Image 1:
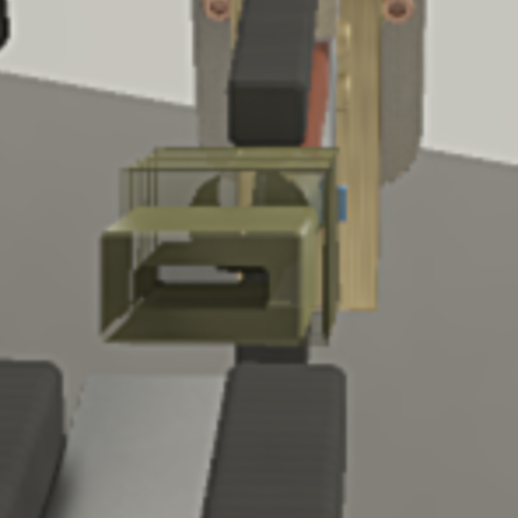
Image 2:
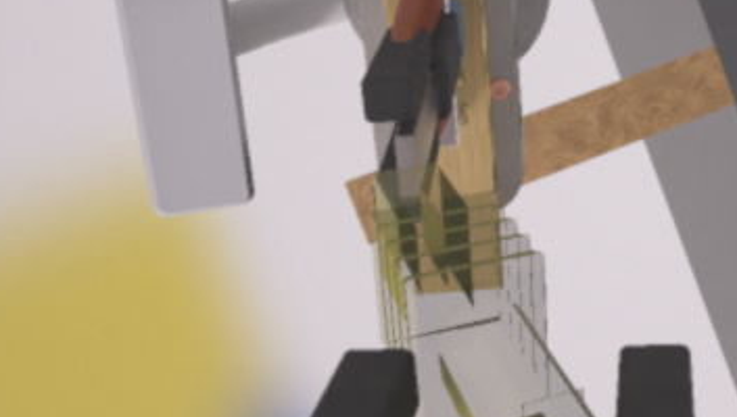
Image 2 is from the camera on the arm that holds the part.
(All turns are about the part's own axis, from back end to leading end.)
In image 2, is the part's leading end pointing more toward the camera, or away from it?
Away
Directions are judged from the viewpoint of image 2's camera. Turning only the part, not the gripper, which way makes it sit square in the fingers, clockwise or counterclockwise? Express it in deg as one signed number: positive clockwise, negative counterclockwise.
-2
